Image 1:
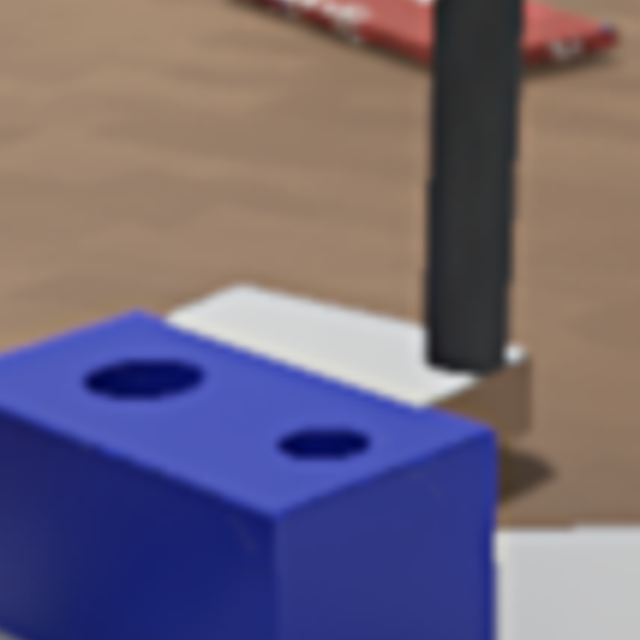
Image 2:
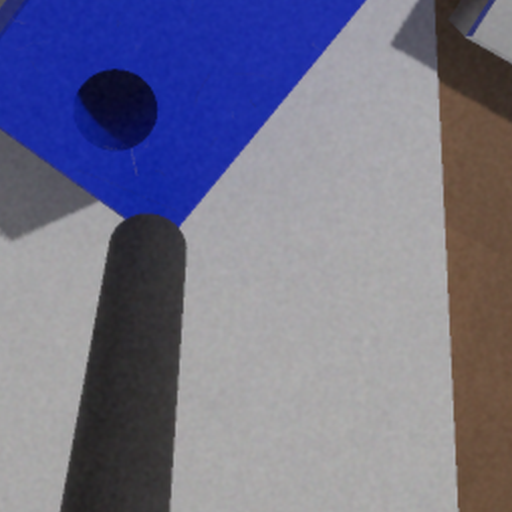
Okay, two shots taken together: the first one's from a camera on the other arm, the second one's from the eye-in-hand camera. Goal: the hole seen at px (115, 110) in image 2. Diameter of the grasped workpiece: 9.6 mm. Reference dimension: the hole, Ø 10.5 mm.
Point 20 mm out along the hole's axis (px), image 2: (114,159)
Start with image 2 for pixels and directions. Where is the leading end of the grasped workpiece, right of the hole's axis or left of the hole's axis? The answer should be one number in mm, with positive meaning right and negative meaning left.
3.8
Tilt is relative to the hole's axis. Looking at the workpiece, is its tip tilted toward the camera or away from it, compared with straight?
toward
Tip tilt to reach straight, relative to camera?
3° away from the camera.
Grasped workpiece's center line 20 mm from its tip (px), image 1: (471,185)
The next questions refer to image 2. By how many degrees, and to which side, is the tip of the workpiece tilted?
4° to the right
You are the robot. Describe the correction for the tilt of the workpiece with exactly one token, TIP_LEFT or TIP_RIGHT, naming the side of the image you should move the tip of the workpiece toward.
TIP_LEFT
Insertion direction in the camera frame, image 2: [0.01, -0.33, 0.94]
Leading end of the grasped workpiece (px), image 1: (464,359)
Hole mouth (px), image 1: (323,443)
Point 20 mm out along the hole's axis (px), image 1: (318,269)
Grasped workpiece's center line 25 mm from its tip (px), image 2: (135,347)
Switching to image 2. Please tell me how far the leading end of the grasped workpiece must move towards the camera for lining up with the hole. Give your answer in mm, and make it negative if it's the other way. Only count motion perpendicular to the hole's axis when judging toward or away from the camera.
15.1
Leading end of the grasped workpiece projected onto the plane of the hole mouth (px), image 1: (465,434)
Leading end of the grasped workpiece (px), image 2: (147,249)
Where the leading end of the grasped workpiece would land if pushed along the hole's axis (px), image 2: (146,224)
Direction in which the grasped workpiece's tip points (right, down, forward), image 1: [0.01, 0.88, 0.47]
